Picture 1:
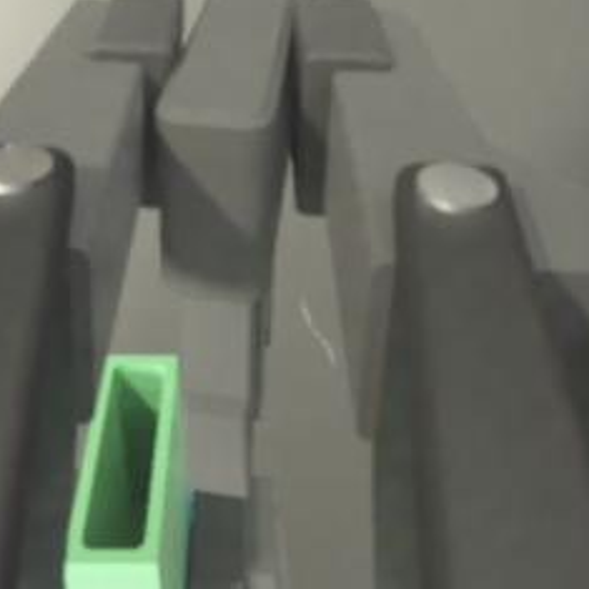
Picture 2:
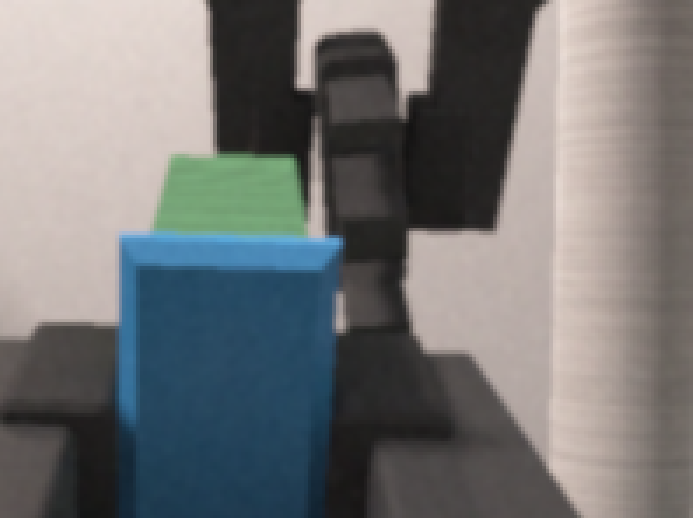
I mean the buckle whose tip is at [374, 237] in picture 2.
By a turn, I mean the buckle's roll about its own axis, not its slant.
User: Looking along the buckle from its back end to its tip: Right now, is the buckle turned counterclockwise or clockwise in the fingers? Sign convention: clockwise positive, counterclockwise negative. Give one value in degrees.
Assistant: 7
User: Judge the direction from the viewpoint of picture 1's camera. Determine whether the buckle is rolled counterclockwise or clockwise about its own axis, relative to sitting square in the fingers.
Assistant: Clockwise
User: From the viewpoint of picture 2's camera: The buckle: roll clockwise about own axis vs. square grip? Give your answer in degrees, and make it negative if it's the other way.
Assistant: -7
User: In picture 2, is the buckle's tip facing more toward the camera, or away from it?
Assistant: Toward
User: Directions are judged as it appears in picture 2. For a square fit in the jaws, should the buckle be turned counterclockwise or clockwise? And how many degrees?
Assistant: 7° clockwise
